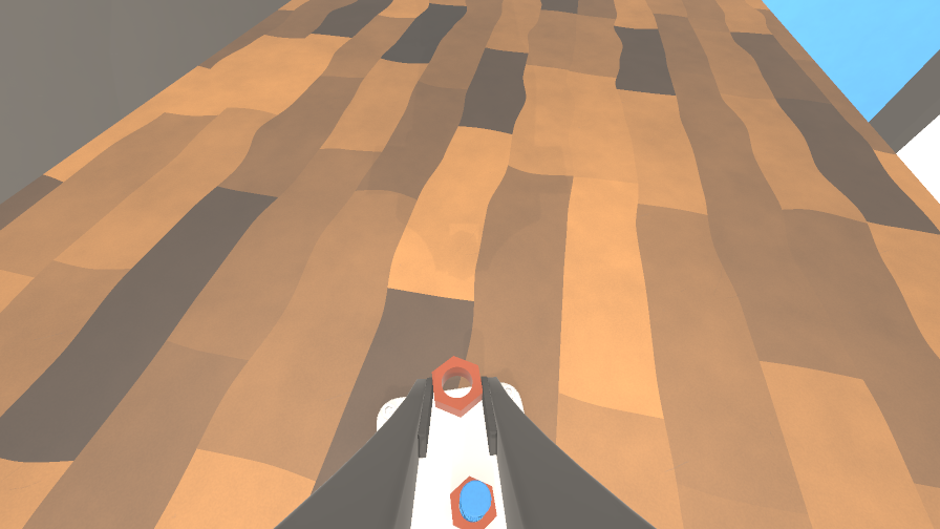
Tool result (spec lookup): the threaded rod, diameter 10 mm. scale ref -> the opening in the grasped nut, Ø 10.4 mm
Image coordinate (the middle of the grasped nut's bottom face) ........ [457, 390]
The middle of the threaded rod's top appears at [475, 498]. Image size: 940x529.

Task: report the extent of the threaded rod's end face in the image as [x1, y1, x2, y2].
[460, 480, 491, 516]
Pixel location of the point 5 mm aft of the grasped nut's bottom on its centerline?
[457, 385]
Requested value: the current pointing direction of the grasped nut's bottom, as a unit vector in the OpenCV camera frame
[-0.03, 0.62, 0.78]
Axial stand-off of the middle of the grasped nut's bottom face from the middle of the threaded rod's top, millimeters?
Can't tell exactly when looking along the axis: probably 2 to 16 mm. A side view would settle it.
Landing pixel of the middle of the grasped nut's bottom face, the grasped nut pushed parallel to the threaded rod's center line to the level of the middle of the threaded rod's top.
[457, 394]
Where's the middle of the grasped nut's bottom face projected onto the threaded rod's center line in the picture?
[476, 496]
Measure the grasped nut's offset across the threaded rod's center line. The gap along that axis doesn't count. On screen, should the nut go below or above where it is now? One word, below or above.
below
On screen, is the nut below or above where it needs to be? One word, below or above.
above
